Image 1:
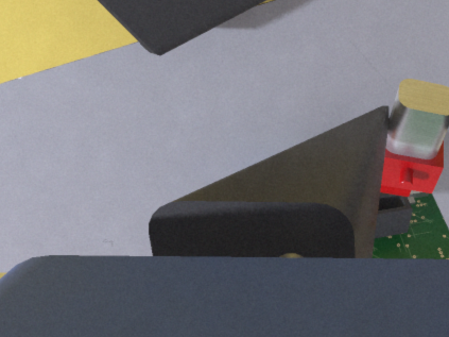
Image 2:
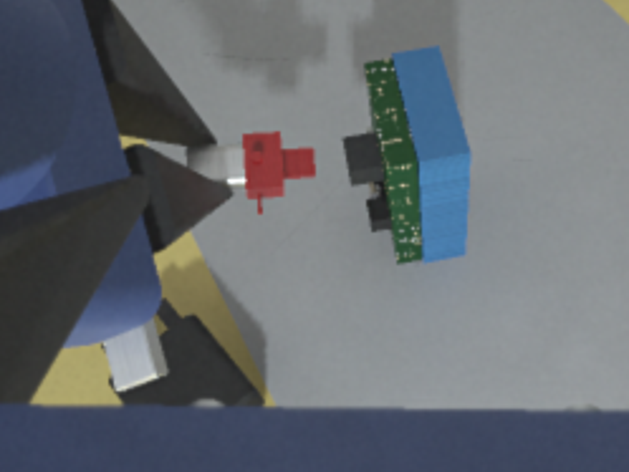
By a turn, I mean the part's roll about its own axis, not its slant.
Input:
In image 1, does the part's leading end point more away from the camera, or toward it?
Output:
Away
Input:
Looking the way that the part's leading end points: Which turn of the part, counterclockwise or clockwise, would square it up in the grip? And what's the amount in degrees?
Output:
Counterclockwise, 1°
